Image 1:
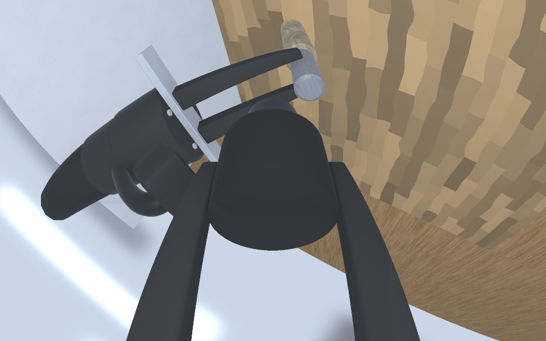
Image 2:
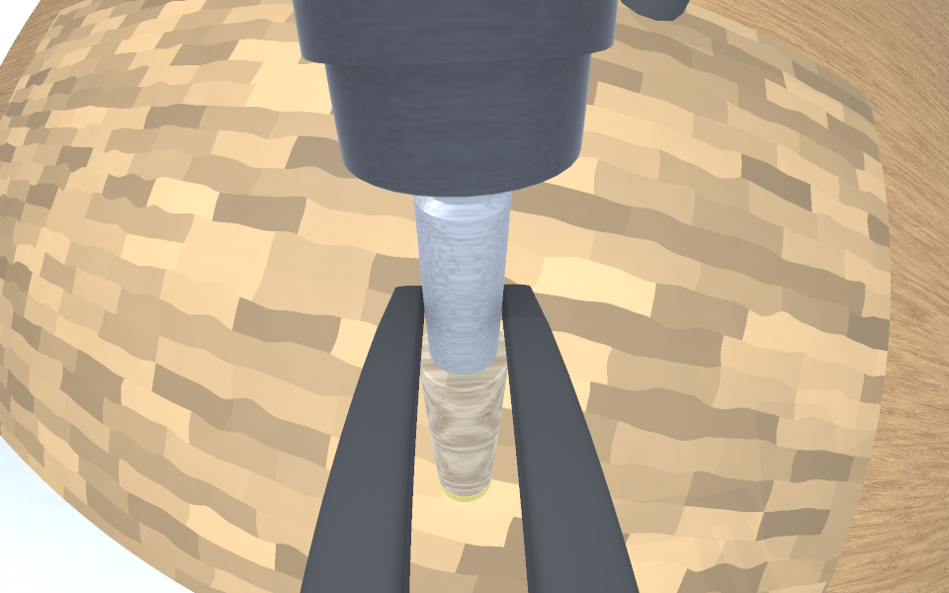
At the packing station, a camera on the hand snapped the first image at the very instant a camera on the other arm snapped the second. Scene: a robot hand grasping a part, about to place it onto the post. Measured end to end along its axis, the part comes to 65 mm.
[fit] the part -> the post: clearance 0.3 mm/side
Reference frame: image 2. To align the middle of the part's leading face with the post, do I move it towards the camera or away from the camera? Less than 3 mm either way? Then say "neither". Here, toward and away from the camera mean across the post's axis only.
Away
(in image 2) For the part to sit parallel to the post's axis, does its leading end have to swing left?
Yes
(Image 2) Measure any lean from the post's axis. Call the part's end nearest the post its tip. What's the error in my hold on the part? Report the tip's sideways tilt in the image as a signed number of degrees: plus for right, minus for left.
2°
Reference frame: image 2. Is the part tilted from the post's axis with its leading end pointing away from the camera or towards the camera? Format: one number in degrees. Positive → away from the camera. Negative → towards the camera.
-1
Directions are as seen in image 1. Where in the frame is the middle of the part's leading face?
(272,120)
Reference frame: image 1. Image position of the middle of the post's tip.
(310,89)
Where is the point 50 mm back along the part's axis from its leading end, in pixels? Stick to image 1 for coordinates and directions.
(273,189)
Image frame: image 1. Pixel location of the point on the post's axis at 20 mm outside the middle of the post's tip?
(314,106)
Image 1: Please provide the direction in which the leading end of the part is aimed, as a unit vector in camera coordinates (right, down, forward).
[-0.01, -0.70, 0.72]
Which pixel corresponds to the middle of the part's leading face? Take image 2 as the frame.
(460,137)
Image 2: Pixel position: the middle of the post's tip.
(462,183)
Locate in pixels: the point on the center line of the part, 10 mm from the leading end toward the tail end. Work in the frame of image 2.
(457,54)
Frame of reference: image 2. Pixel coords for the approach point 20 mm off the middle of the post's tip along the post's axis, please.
(462,83)
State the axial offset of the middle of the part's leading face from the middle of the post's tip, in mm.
20.8 mm
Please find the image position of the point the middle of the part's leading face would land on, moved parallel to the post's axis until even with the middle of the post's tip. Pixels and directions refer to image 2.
(461,268)
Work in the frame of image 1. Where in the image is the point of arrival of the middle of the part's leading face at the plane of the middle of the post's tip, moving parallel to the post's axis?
(272,101)
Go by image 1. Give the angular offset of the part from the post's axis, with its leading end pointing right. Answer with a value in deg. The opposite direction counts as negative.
-1
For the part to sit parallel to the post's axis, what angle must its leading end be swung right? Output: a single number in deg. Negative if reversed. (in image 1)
+1
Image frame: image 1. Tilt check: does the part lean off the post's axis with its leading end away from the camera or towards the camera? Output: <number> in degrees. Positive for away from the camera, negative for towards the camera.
+2
